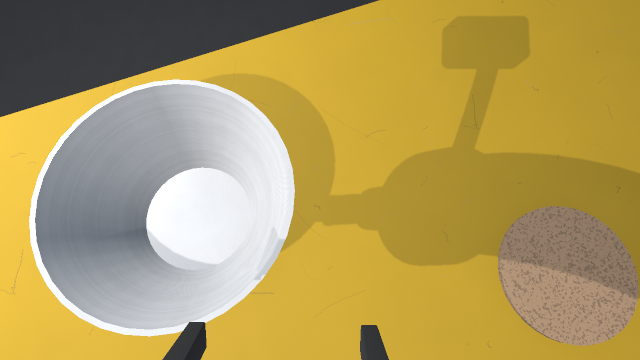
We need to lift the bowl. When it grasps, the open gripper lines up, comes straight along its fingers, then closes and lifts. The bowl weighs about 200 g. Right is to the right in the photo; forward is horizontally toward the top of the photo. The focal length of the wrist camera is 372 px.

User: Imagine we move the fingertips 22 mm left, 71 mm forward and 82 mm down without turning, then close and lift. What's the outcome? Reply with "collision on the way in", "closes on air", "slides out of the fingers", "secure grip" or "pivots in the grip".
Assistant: pivots in the grip
